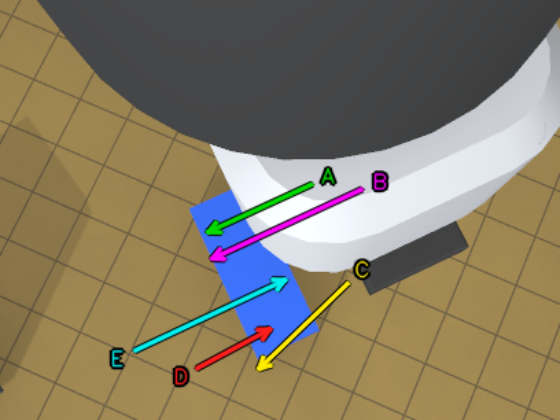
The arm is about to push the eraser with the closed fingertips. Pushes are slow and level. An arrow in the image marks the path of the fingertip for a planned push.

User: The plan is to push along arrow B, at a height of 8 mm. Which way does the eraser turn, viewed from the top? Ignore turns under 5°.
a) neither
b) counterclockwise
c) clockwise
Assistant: b

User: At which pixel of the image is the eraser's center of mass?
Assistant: (254, 270)

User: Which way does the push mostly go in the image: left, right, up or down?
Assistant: left

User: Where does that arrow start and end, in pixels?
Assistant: From (361, 189) to (212, 258)
